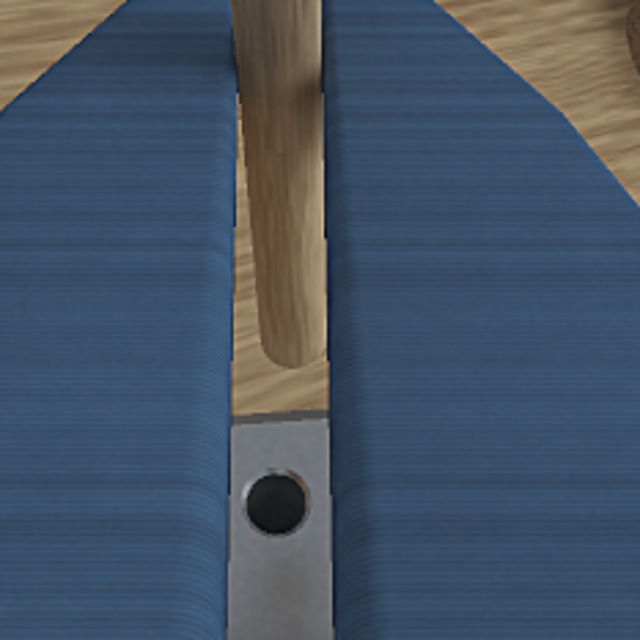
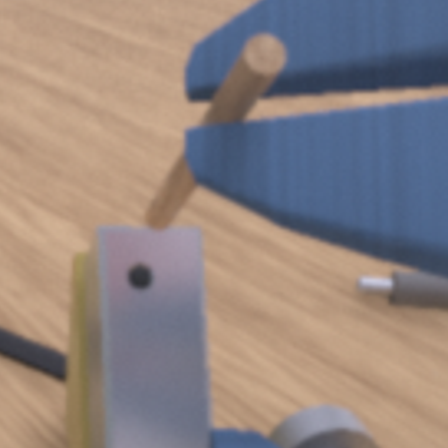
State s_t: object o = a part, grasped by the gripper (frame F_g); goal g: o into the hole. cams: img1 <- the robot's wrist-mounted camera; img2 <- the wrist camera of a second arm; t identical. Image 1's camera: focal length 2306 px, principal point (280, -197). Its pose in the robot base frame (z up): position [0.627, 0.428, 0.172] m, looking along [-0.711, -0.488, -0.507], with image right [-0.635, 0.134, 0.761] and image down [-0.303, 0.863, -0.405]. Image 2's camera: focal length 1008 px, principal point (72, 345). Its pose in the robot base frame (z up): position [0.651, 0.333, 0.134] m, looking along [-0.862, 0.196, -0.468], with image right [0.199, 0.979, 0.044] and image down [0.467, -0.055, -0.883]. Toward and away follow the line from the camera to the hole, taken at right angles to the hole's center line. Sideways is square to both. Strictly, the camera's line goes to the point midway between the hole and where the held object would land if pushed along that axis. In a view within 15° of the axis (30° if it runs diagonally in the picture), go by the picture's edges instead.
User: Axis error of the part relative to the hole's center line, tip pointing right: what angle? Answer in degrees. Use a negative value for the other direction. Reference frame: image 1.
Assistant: 1

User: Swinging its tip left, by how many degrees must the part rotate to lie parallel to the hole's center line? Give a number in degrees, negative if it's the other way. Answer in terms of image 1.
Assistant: 1
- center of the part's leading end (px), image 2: (158, 217)
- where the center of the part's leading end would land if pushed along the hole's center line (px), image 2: (128, 270)
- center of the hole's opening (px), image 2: (140, 277)
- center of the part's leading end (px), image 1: (293, 336)

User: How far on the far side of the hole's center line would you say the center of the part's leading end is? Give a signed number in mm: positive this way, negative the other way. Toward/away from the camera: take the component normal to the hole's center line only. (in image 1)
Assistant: 2.4

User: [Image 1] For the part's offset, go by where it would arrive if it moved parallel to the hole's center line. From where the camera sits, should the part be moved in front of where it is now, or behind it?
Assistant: in front

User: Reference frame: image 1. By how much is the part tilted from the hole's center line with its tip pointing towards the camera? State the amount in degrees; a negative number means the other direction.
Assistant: -1
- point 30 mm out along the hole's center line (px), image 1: (275, 373)
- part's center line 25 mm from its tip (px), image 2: (193, 162)
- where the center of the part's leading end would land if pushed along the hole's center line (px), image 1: (291, 472)
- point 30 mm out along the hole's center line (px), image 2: (171, 227)
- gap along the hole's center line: 30.8 mm
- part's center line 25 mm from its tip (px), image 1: (286, 197)
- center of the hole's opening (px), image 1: (276, 502)

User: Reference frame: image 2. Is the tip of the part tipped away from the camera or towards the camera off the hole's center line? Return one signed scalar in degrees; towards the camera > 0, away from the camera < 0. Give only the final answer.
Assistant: -1
